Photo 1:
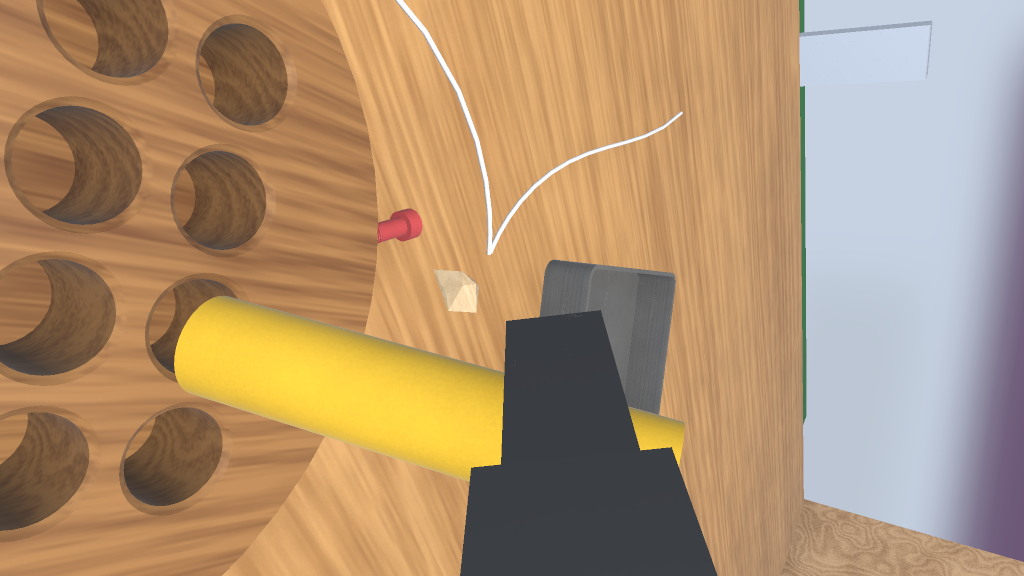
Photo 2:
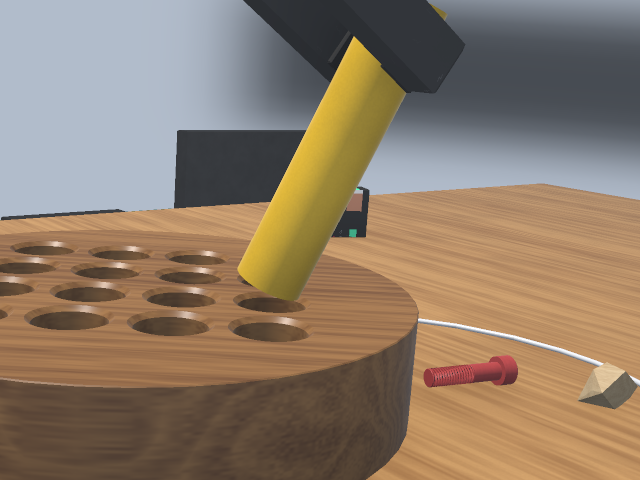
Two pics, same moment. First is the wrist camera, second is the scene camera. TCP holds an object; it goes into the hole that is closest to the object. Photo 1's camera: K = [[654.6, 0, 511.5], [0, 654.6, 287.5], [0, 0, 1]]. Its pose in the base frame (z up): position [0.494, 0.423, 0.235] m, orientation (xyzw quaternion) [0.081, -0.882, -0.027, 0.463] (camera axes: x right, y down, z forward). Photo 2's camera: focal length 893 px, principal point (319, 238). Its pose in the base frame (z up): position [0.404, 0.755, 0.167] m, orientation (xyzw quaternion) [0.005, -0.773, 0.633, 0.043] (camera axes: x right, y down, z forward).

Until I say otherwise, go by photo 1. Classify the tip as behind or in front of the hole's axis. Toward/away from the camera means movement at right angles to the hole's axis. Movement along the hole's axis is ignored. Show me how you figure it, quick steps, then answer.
Photo 1: tip at (212, 345), hole at (203, 329)
Photo 2: tip at (268, 282), hole at (272, 301)
Let g be the gap along the axis, d the offset away from photo 1's camera, and s the offset downward in photo 1
s ≈ 3.1 mm
In photo 1 it looks 3.0 mm out along the axis: 0.52 g + 0.85 d - 0.01 s = 3.0
In photo 2 it looks 6.8 mm out along the axis: 0.96 g - 0.05 d - 0.26 s = 6.8
Solving: g = 7.9 mm, d = -1.2 mm
Answer: in front
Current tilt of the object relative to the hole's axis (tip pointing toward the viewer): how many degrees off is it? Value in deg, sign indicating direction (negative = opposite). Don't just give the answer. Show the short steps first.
Tip at (212, 345)
50 mm back along its center line: (401, 400)
If it were straight, that would be at (352, 388)
The difference has a component of 64.5 px away from the viewer
At about 3.32 px/mm, that's 64.5 / 3.32 = 19.4 mm
Its tail end leans asin(19.4 / 50) = 23° that way, so its tip points toward the viewer
Answer: 23
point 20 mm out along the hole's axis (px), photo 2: (275, 247)
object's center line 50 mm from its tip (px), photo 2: (331, 159)
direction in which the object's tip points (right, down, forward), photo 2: [-0.45, 0.86, 0.23]
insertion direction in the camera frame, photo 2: [-0.07, 0.98, 0.19]
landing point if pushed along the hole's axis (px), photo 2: (267, 303)
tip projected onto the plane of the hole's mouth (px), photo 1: (194, 339)
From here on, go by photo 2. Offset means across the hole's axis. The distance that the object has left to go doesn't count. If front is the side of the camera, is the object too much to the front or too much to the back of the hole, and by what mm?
Too much to the front, 2.8 mm.
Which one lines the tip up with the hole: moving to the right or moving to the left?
right
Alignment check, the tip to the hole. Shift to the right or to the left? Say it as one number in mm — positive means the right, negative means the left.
1.7
